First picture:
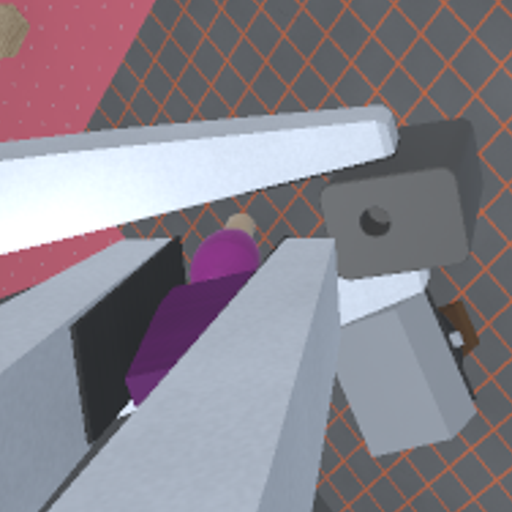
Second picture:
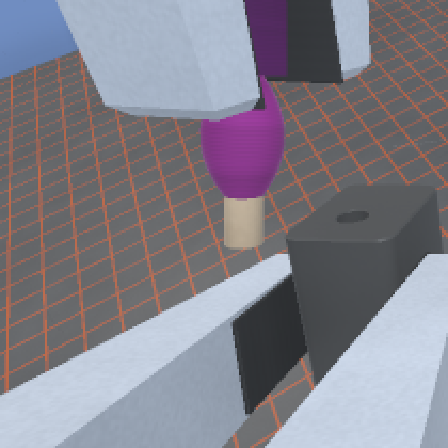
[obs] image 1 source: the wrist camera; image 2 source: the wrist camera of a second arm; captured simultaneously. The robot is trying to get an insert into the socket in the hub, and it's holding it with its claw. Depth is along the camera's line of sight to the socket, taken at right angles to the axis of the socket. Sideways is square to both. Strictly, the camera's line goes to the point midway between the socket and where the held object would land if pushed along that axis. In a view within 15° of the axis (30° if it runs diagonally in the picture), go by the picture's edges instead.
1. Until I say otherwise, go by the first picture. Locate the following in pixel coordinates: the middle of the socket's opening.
[375, 222]
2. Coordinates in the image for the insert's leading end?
[241, 225]
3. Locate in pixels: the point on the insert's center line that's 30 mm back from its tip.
[206, 318]
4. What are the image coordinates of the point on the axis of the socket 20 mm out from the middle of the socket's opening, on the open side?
[349, 270]
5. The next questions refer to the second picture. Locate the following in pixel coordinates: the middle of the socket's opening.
[352, 216]
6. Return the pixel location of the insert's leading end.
[244, 244]
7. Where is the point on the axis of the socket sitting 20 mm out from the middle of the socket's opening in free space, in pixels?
[334, 100]
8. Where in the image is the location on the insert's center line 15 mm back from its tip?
[243, 134]
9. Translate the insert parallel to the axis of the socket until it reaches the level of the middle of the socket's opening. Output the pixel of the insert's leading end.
[251, 276]
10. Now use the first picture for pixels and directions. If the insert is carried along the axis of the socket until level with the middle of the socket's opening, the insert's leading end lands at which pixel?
[251, 215]
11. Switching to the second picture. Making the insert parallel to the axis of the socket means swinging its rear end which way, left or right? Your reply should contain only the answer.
left
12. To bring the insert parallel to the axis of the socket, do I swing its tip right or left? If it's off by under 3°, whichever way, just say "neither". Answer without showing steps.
right
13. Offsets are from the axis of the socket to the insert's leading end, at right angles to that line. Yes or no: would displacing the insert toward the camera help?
No
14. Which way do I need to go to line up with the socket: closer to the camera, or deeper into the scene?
Deeper into the scene.
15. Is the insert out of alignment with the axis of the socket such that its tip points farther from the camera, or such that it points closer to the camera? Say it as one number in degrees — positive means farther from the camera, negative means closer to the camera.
-6
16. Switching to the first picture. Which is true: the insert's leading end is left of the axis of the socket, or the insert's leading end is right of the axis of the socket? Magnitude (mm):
left, 21.4 mm
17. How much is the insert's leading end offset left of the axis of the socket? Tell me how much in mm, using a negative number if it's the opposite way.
21.4
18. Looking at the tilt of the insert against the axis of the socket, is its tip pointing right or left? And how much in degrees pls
left, 11°
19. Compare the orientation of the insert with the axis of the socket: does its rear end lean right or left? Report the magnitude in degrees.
right, 11°
